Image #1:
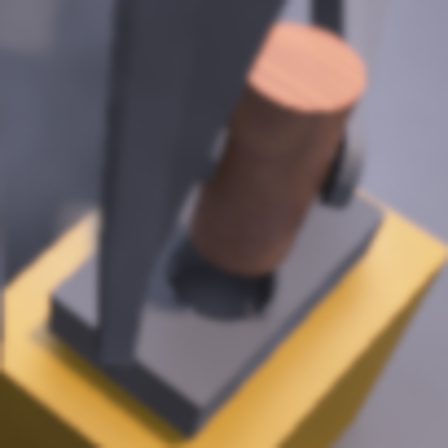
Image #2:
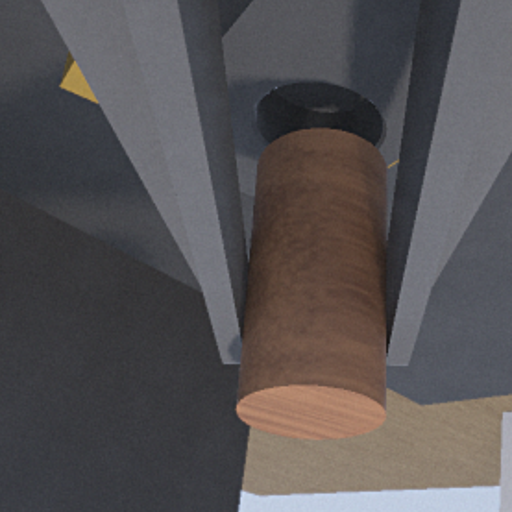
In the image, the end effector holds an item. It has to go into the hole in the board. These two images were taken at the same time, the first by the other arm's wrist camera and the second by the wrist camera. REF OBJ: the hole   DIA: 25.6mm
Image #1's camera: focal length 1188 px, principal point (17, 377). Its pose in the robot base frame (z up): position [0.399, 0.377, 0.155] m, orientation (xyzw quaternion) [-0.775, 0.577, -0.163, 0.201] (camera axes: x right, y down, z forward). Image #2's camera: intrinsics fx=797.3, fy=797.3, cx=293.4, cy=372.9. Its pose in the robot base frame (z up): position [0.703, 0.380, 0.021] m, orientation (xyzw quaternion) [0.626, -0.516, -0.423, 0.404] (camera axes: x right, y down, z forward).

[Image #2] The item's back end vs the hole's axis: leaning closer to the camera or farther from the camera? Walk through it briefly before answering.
Tip at (321, 172)
30 mm back along its center line: (315, 312)
If it were straight, that would be at (304, 318)
The difference has a component of 6.2 px closer to the camera
At about 2.2 px/mm, that's 6.2 / 2.2 = 2.8 mm
Its back end leans asin(2.8 / 30) = 5° that way, so its tip points farther from the camera
Final answer: Closer

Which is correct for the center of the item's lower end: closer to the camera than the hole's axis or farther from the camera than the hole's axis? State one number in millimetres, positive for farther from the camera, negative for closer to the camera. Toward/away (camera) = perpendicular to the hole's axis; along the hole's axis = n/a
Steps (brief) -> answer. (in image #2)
Image #2: tip at (321, 172), hole at (318, 127)
Image #1: tip at (240, 232), hole at (222, 274)
Let g be the gap along the axis, d the offset away from image #2's camera, and s the offset to the right in image #2
s ≈ 1.7 mm
In image #2 it looks 8.0 mm out along the axis: 0.81 g + 0.58 d = 8.0
In image #1 it looks 10.3 mm out along the axis: 0.59 g - 0.8 d + 0.08 s = 10.3
Solving: g = 12.4 mm, d = -3.5 mm
Final answer: -3.5

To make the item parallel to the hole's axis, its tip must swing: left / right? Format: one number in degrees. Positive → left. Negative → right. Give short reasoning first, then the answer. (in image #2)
Tip at (321, 172)
30 mm back along its center line: (315, 312)
If it were straight, that would be at (304, 318)
The difference has a component of 10.0 px right
At about 5.69 px/mm, that's 10.0 / 5.69 = 1.8 mm
Its back end leans asin(1.8 / 30) = 3° that way, so its tip points left
Final answer: -3
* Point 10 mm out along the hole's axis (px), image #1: (229, 249)
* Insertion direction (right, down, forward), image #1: [-0.02, 0.50, 0.87]
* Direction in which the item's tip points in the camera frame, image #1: [-0.10, 0.56, 0.82]
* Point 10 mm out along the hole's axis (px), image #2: (312, 171)
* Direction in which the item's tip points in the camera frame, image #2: [0.05, -0.91, 0.40]
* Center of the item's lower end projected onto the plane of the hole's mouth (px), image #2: (328, 118)
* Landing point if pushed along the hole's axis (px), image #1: (231, 263)
